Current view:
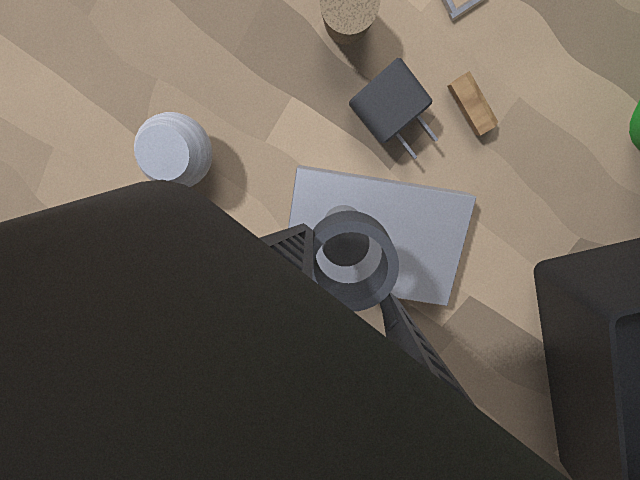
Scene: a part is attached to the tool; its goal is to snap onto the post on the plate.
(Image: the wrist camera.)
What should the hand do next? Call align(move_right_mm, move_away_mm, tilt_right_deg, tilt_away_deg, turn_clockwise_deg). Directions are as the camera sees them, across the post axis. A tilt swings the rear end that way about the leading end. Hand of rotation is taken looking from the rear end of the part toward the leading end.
align(-0.8, -0.6, 0, 0, 0)

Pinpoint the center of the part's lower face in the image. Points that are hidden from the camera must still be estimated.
(348, 252)

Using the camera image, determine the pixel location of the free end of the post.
(345, 243)

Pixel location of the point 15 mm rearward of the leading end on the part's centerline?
(350, 264)

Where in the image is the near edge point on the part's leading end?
(343, 210)

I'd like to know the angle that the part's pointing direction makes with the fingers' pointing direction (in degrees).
0.2 degrees

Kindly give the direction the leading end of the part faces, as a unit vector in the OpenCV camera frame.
[0.03, -0.28, 0.96]

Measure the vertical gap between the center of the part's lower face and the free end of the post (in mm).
11 mm
